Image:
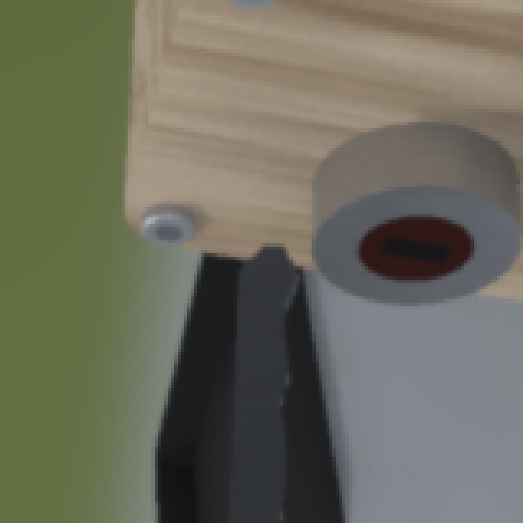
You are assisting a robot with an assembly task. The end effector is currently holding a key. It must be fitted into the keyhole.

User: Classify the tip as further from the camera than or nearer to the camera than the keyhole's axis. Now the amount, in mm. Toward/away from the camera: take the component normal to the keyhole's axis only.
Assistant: nearer, 13 mm

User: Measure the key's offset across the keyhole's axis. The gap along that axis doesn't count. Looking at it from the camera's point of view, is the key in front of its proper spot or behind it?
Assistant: front

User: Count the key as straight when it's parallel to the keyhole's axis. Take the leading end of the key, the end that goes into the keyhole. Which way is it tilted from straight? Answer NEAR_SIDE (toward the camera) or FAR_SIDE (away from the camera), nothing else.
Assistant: NEAR_SIDE

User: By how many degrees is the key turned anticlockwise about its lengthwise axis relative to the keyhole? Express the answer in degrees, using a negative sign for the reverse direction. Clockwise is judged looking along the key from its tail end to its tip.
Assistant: 14

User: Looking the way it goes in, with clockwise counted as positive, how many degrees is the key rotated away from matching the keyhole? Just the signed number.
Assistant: -14

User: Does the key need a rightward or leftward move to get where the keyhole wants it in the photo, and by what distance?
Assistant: Rightward, 15 mm
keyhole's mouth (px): (415, 249)
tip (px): (273, 251)
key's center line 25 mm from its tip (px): (266, 484)
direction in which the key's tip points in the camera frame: [0.03, -0.97, 0.26]

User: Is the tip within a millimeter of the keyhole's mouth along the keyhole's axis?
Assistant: no
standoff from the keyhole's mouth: 8 mm
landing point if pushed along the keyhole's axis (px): (274, 182)
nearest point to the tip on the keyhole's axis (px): (416, 315)
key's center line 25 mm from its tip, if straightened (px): (269, 476)
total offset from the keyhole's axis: 20 mm
